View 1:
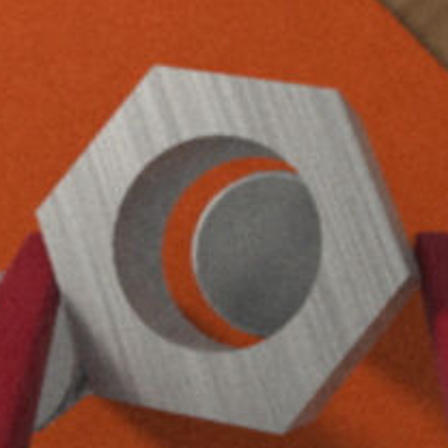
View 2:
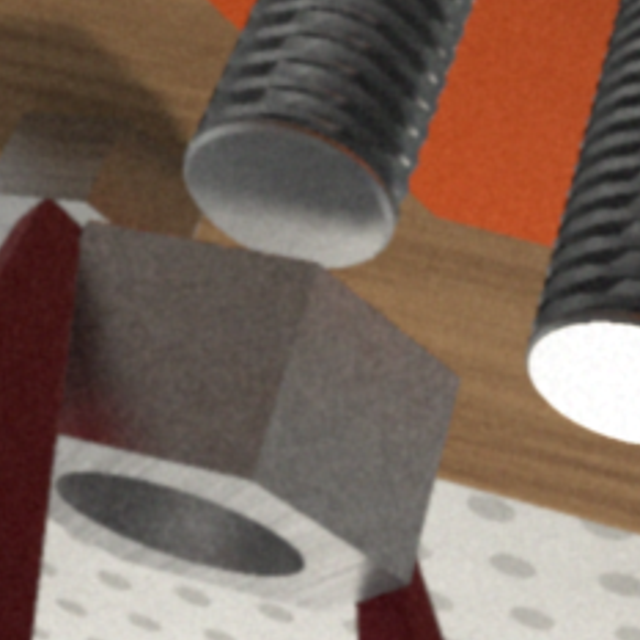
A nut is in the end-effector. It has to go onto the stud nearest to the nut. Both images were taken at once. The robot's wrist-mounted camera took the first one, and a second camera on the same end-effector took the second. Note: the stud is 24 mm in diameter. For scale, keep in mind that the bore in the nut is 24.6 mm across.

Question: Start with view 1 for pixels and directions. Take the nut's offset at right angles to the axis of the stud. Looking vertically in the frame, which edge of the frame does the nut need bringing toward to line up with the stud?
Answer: The bottom edge
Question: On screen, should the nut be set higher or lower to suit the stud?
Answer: lower
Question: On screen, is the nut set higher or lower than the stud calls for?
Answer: higher
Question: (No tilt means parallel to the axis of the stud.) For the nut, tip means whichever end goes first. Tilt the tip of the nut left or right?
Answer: Left
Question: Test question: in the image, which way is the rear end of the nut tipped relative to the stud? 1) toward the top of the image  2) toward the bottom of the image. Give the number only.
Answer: 1
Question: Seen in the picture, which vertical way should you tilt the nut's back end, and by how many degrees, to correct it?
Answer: Down, 5.7°
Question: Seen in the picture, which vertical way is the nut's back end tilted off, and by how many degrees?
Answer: Up, 5.7°
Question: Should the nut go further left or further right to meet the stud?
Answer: right
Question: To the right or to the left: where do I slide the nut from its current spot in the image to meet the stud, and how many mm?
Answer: To the right, 2 mm
